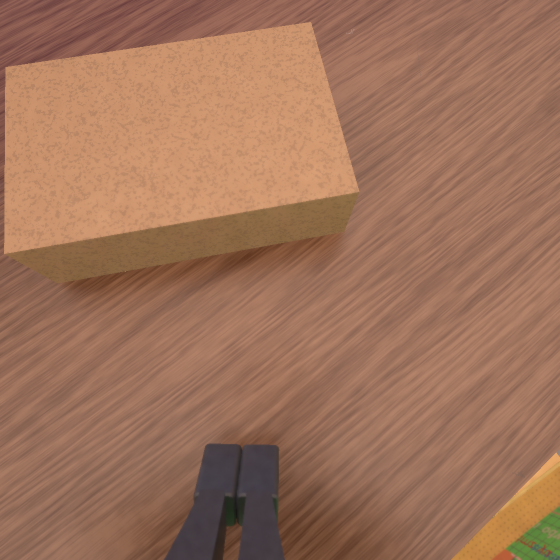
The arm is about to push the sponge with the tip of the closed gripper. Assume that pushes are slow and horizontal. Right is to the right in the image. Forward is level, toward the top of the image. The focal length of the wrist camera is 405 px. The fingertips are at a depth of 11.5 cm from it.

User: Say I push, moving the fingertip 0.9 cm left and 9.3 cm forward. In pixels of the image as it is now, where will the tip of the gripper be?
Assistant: [224, 171]

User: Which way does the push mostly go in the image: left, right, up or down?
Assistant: up

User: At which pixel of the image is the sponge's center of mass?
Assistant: [183, 153]

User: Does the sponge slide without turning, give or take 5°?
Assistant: No

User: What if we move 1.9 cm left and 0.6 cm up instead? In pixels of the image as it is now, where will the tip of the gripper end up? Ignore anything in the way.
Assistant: [169, 461]
